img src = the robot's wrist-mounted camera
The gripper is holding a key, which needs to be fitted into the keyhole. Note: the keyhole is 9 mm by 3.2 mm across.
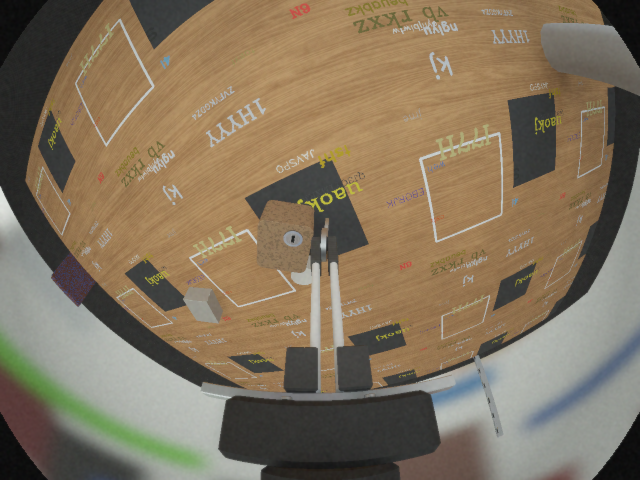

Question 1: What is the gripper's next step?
Tilt the key's back end 5 degrees right, pivoting on its leading end. Turn it 13 degrees clockwise, as seen from its back end. Shift the key 31.9 mm left and 26.8 mm away from the camera. Then push it straight in.
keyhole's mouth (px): [292, 239]
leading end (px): [327, 220]
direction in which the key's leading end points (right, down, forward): [0.08, -0.58, 0.81]
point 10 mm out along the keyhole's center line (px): [292, 245]
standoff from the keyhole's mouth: 3.5 mm
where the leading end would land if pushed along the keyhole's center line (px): [327, 218]
